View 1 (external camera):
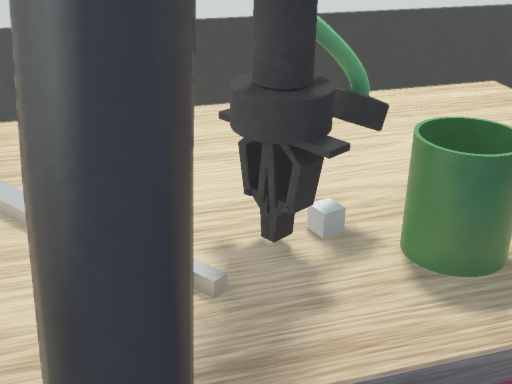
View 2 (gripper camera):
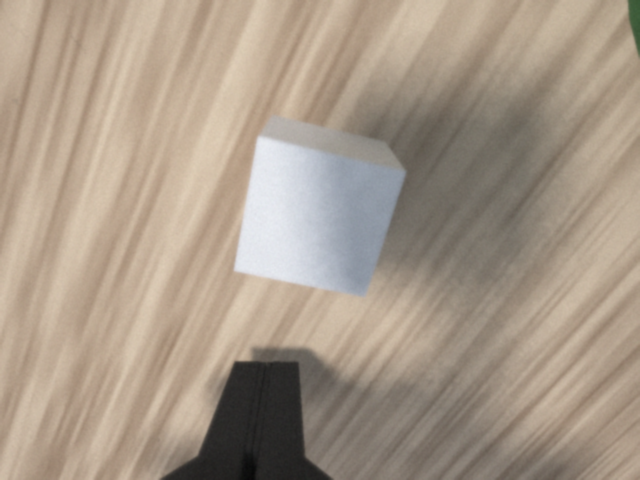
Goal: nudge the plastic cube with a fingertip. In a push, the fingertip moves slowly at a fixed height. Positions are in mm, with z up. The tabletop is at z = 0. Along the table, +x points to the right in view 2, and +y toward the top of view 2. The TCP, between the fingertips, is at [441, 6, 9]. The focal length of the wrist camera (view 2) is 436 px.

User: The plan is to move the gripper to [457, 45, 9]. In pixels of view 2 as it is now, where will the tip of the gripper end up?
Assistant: [340, 238]

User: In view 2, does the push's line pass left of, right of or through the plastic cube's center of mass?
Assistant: Right of it

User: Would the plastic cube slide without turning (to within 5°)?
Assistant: No.
